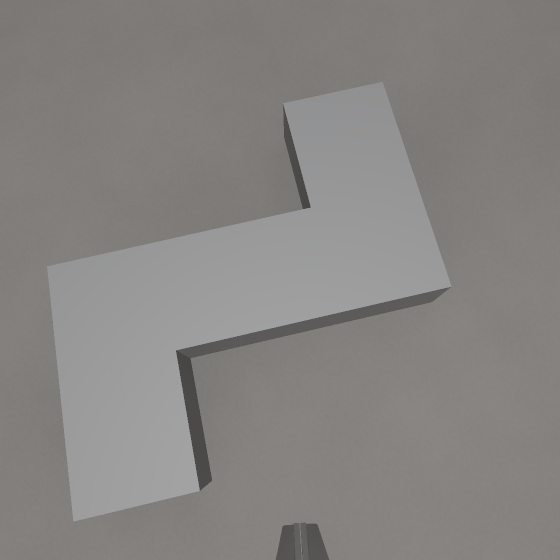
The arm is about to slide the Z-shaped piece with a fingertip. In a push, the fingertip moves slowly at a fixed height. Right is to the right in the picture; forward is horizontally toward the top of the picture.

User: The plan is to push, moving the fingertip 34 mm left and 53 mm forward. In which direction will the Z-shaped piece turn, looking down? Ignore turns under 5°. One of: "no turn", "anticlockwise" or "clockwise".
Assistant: clockwise
